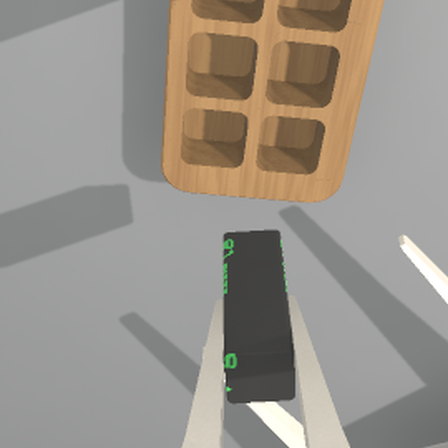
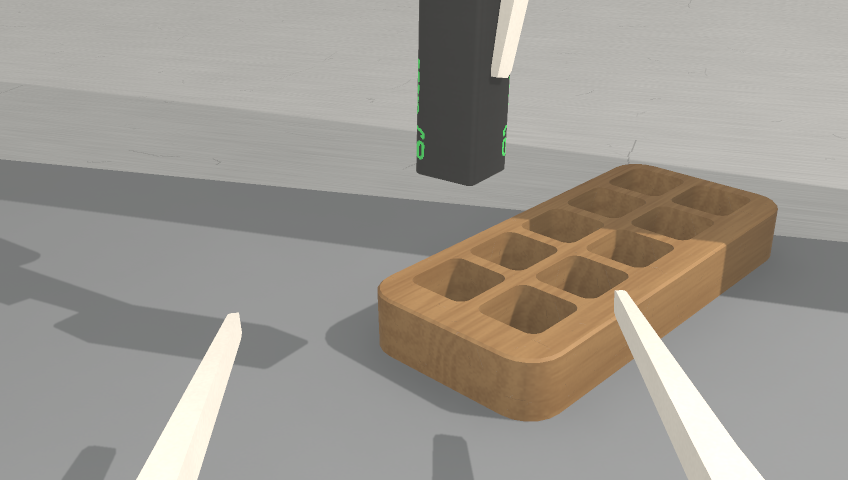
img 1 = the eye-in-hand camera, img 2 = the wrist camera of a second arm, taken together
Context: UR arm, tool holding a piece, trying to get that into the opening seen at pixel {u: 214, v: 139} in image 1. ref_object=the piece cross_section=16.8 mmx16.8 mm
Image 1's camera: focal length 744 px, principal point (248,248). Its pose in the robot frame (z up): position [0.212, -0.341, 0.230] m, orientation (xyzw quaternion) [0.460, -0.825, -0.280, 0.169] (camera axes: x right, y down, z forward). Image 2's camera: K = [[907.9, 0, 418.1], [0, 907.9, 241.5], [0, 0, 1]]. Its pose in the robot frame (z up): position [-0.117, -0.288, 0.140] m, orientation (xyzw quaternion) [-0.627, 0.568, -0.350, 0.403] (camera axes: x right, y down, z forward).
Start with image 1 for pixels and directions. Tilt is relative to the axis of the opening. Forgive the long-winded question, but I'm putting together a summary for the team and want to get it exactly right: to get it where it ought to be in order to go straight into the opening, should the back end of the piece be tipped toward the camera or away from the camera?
Away

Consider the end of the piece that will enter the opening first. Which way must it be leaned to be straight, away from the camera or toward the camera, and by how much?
Toward the camera, 2.8°

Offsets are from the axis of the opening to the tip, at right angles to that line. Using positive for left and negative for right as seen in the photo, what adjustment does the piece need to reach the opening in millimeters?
+11.7 mm

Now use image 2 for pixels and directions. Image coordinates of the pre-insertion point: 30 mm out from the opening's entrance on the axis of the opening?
(458,181)

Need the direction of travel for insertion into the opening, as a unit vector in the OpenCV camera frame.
[0.02, 0.90, 0.43]

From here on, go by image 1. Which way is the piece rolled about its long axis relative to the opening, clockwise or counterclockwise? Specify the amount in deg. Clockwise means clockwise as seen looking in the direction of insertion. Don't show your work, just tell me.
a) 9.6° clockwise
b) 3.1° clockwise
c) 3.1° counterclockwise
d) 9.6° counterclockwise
d

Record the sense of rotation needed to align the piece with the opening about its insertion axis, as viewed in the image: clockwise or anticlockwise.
clockwise

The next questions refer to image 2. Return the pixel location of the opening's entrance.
(458,278)

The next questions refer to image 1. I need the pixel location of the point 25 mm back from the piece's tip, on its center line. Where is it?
(256,308)

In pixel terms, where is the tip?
(252,253)

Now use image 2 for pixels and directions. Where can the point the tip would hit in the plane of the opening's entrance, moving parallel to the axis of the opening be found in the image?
(460,313)

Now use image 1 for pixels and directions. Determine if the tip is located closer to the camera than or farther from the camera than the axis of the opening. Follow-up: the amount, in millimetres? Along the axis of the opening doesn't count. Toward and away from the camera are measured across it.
15.5 mm farther

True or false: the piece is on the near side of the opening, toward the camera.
False

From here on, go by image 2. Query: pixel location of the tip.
(460,171)

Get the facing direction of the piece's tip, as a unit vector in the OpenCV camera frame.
[-0.02, 0.92, 0.40]

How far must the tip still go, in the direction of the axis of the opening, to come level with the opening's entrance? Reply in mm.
40.4 mm

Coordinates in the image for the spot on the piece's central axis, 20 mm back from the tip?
(463,91)

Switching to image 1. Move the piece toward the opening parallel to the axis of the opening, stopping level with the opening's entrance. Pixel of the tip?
(249,179)

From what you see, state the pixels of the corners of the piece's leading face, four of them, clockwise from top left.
(223,232), (279,229), (280,273), (227,276)
